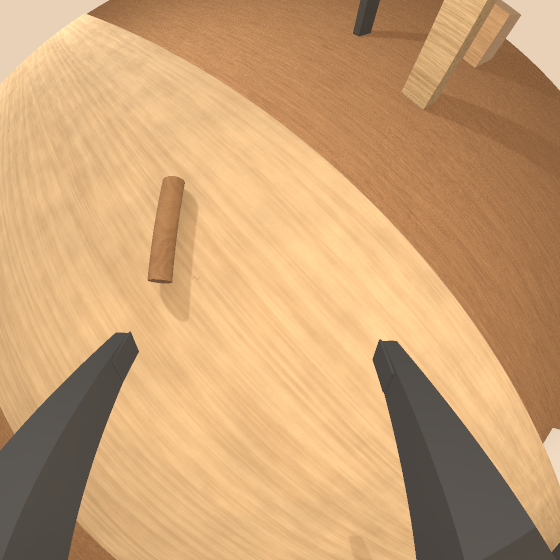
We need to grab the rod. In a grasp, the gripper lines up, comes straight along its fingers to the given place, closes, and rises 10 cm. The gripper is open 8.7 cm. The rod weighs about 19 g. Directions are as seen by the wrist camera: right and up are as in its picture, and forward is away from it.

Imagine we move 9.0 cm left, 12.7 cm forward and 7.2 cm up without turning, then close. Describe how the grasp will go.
It's held firmly, and lifts cleanly.

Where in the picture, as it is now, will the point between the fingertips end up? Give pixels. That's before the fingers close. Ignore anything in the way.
(164, 223)

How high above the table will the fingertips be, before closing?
1.0 cm

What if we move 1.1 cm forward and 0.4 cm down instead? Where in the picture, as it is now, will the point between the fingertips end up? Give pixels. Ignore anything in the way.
(253, 352)

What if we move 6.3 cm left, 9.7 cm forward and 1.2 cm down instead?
(179, 329)

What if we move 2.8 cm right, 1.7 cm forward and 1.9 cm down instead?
(324, 383)

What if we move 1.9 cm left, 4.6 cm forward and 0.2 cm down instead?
(223, 329)
